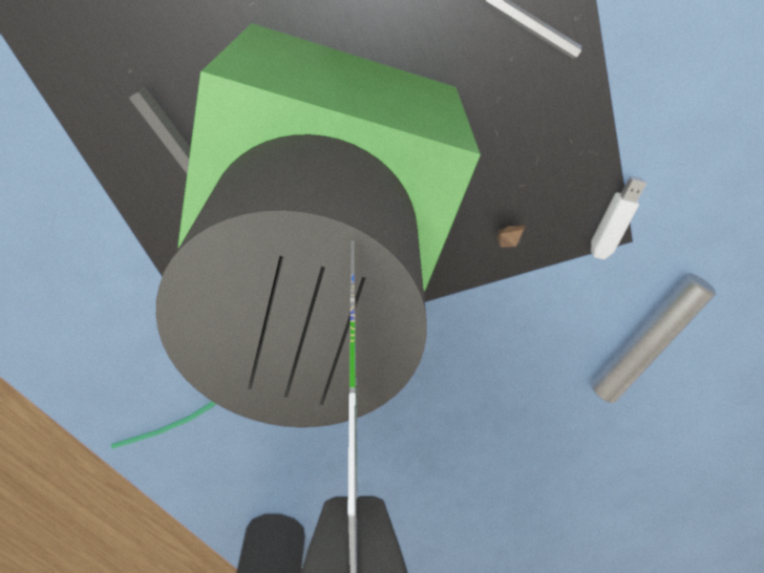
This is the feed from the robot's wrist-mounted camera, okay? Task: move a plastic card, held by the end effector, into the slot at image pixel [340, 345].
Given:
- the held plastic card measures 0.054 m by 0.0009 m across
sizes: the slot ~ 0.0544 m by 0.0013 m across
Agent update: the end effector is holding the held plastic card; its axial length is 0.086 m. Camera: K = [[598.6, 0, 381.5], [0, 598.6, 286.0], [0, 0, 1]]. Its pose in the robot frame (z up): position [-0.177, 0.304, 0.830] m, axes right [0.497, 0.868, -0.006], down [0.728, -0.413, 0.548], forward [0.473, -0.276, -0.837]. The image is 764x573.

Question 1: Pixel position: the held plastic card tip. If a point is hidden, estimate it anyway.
(354, 320)
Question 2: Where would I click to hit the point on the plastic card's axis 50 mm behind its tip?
(354, 452)
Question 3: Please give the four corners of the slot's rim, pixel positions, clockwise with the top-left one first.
(361, 279), (365, 280), (323, 403), (319, 402)
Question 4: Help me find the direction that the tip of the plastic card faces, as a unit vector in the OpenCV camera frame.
[-0.04, -0.55, 0.84]
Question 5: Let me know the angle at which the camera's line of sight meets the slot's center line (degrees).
39 degrees
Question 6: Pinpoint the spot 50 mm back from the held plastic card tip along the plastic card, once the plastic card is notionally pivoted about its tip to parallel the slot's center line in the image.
(344, 452)
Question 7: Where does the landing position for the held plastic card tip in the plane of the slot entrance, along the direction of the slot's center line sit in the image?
(355, 306)
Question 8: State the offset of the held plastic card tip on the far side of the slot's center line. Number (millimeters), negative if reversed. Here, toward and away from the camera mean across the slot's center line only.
-16
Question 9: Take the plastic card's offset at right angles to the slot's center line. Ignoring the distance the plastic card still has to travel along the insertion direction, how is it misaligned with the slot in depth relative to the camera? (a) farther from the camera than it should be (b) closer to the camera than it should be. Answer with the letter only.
b
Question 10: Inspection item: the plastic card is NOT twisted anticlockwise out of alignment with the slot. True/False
False
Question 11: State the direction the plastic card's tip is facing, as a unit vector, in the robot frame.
[-0.02, -0.04, -1.00]
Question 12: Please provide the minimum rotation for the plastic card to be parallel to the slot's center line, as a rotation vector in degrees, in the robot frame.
[2, -1, 0]
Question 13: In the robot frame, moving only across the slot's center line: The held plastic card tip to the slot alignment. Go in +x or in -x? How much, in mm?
+x, 11 mm
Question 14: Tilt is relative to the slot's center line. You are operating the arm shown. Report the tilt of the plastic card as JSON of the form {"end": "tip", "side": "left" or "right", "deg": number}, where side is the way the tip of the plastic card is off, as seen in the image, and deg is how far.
{"end": "tip", "side": "left", "deg": 3}
